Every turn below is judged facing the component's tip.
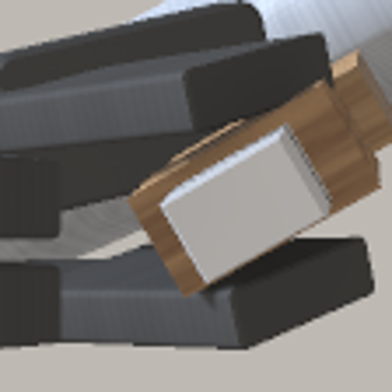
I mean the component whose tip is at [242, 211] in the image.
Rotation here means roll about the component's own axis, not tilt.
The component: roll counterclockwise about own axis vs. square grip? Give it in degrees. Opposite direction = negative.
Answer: 18.8
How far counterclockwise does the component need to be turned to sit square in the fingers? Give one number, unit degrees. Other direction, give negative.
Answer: -18.8
